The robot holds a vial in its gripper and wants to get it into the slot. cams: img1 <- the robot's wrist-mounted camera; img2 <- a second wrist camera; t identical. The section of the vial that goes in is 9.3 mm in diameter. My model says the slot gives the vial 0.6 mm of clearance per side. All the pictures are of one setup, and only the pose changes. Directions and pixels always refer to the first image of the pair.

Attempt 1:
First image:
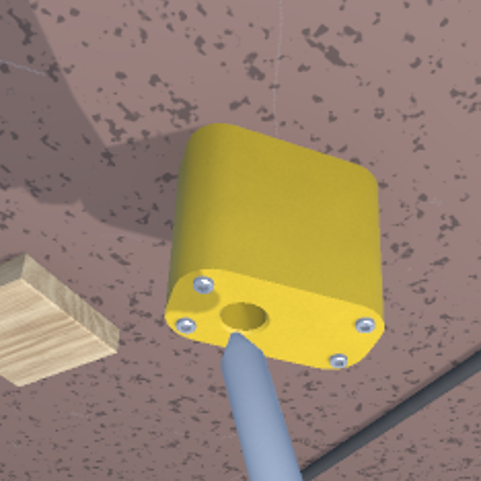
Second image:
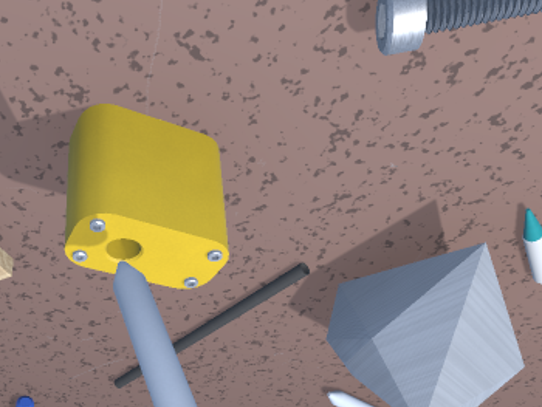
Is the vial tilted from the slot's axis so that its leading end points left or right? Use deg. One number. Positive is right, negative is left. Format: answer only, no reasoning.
-12.4
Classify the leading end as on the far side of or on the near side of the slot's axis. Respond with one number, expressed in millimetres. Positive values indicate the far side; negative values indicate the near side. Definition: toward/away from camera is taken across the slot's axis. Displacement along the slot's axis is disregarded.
-8
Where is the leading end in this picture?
(235, 335)
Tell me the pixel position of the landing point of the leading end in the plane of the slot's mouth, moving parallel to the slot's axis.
(237, 295)

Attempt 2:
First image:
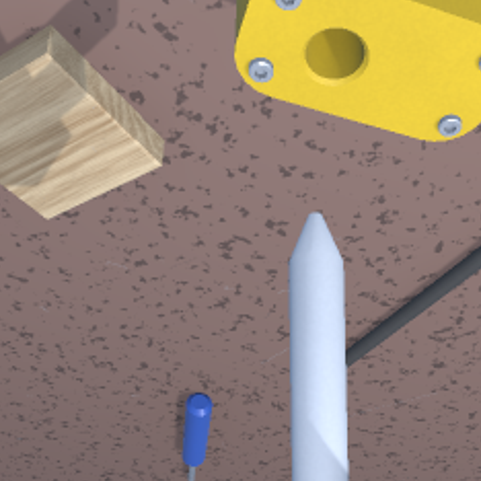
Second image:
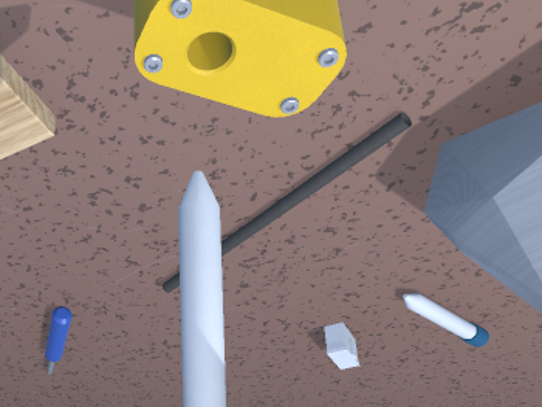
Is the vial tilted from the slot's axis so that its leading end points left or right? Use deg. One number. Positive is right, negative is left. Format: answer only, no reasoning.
-0.5
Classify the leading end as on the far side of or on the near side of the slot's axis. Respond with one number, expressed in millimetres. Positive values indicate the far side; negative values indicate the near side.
6
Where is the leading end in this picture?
(315, 215)
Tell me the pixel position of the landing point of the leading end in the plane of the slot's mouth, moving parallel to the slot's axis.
(314, 85)

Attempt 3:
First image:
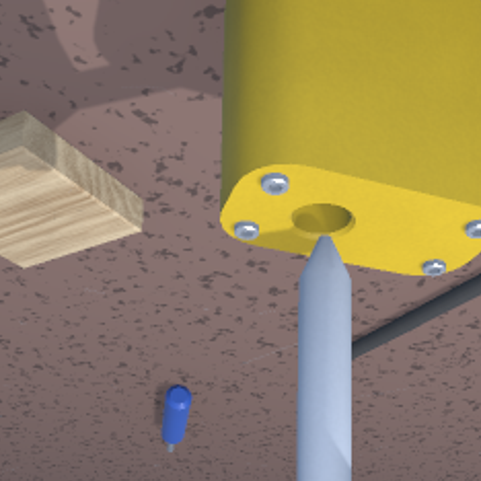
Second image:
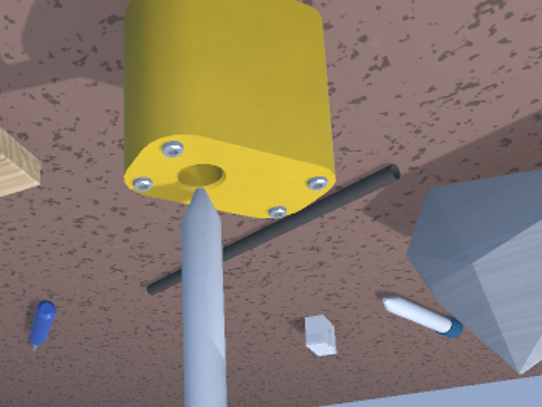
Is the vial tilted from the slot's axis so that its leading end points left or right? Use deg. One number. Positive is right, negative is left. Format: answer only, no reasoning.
0.5
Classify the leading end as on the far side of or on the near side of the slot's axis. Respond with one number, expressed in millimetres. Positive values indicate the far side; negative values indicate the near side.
5
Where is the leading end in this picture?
(325, 238)
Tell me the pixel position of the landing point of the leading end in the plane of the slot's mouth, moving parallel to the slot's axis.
(325, 237)

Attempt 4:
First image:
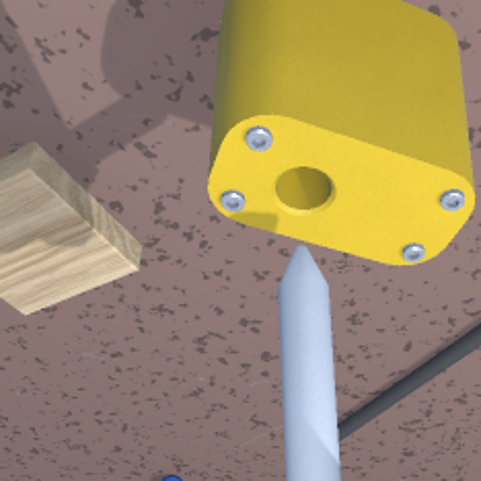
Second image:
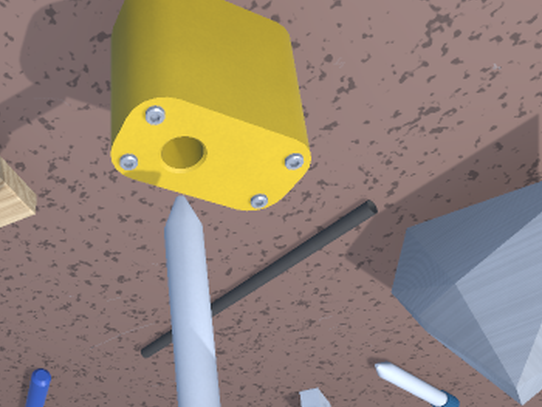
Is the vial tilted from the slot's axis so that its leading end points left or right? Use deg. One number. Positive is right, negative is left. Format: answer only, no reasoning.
-3.1
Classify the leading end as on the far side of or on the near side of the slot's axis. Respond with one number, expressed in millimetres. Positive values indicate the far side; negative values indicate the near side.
5
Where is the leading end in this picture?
(301, 248)
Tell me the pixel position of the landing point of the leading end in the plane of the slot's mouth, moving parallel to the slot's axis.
(301, 211)
